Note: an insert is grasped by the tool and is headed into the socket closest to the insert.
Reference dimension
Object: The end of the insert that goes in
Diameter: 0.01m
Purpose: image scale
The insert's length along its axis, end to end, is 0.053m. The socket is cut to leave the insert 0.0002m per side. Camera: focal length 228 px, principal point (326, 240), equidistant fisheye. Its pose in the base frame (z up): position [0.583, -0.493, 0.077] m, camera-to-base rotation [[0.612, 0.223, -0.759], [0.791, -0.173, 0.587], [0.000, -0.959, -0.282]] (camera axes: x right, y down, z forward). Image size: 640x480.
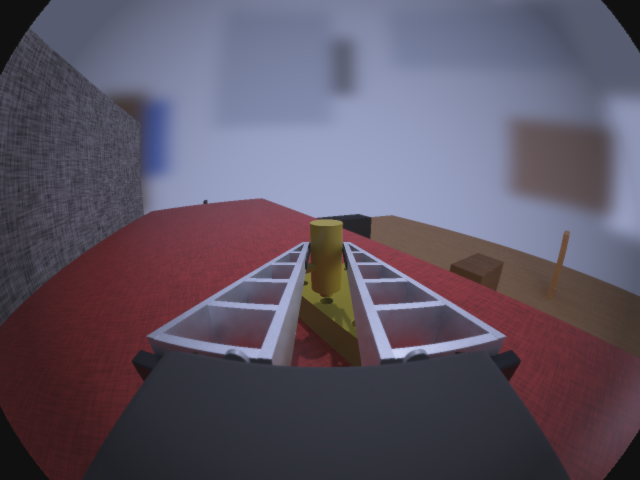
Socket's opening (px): (326, 300)
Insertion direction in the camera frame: [0.00, 0.96, 0.28]
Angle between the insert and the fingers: 90°
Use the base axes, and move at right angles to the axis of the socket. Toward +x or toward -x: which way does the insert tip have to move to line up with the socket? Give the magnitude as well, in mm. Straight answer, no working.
-x, 7 mm
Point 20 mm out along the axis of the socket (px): (326, 277)
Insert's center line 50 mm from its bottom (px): (326, 227)
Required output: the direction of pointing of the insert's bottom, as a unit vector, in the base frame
[0.00, 0.00, -1.00]
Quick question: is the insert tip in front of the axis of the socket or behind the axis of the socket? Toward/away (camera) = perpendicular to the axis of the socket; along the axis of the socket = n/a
In front
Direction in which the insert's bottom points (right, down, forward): [0.00, 0.96, 0.28]
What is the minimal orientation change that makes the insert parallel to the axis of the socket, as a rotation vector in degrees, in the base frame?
[0, 0, 0]
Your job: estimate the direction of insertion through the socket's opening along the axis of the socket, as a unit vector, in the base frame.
[0.00, 0.00, -1.00]
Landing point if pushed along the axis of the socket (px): (326, 306)
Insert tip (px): (326, 294)
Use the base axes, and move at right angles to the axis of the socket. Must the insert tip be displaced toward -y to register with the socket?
No
